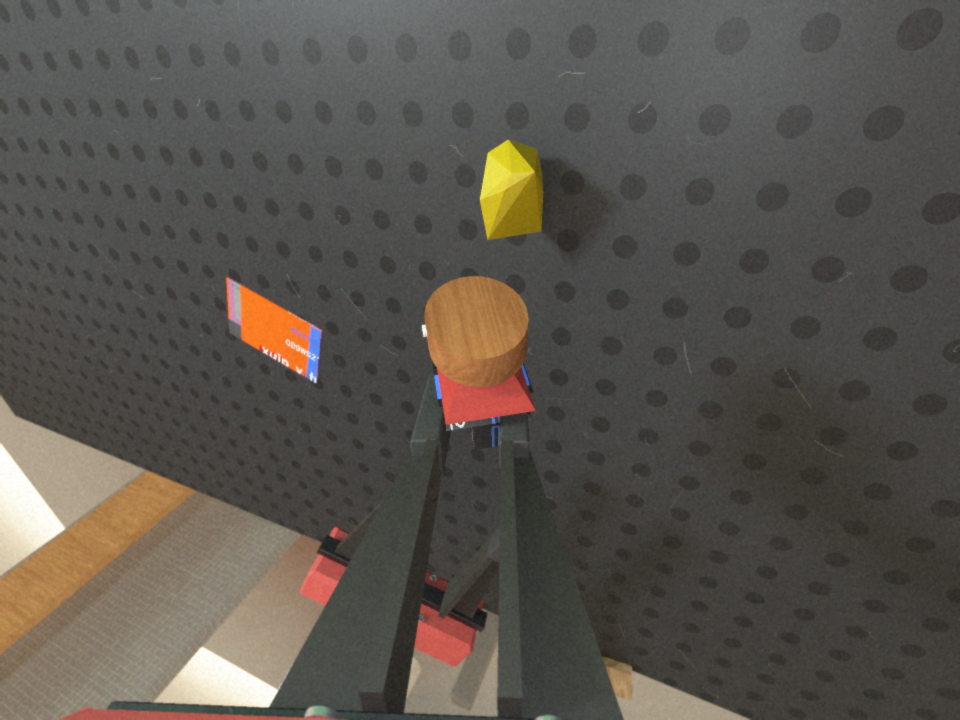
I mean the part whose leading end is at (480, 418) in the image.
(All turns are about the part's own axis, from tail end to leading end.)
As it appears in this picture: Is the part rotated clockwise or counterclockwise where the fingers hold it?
counterclockwise
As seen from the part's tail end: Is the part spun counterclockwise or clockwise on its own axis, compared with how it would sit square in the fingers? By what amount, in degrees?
counterclockwise, 12°
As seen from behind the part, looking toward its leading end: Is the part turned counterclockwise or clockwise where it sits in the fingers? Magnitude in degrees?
counterclockwise, 12°
